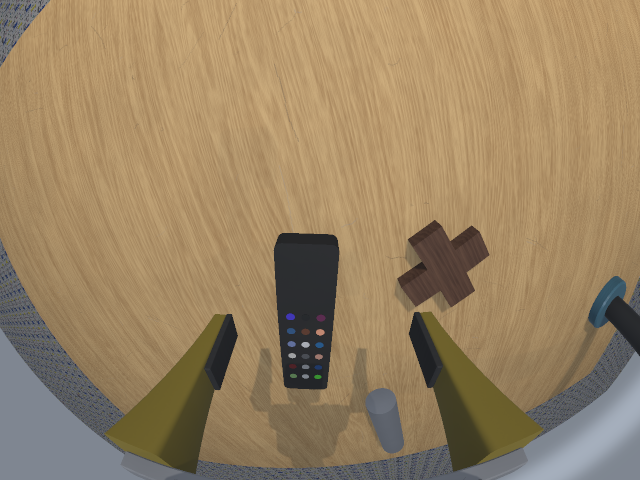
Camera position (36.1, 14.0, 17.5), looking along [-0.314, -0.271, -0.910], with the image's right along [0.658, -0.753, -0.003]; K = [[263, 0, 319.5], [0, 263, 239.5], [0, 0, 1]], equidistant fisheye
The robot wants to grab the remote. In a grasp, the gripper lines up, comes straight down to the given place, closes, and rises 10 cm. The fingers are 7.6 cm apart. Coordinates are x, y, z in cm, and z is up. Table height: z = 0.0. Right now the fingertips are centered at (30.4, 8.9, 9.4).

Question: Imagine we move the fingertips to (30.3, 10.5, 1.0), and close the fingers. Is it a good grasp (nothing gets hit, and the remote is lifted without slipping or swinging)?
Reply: No
